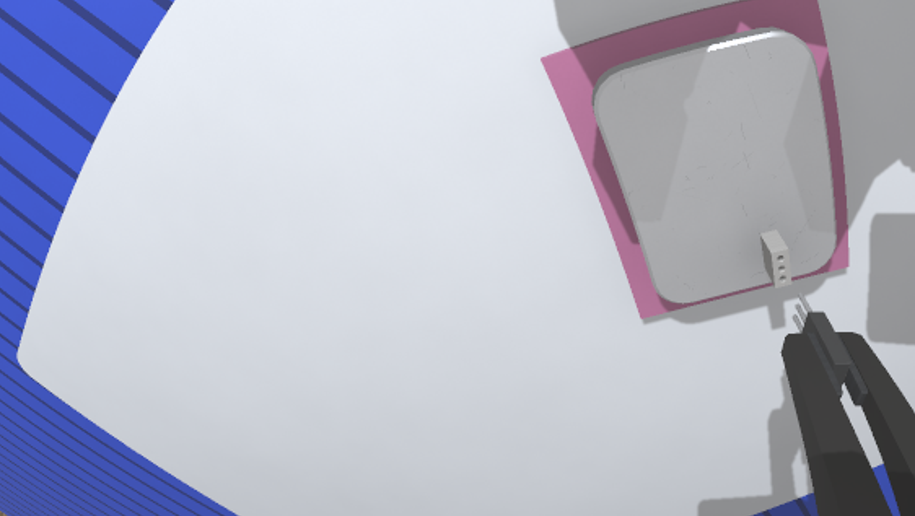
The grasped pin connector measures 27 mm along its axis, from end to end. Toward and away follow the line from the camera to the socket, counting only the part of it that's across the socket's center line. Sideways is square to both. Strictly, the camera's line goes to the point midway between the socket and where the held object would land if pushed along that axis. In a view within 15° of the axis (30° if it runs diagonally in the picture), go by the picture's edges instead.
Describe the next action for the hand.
Turn the grasped pin connector 16° anticlockwise, as seen from its tail end. Shift the grasped pin connector 1.0 mm to the right. Then guide it straight in.
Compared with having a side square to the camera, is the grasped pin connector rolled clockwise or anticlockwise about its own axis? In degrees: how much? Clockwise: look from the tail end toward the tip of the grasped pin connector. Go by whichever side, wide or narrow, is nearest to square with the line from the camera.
36° clockwise
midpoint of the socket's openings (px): [781, 269]
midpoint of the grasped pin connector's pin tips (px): [797, 305]
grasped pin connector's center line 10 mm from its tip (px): [810, 331]
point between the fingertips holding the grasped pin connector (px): [819, 338]
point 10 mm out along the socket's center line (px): [793, 290]
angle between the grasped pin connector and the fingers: 0°
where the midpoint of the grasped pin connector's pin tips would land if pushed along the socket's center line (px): [778, 270]
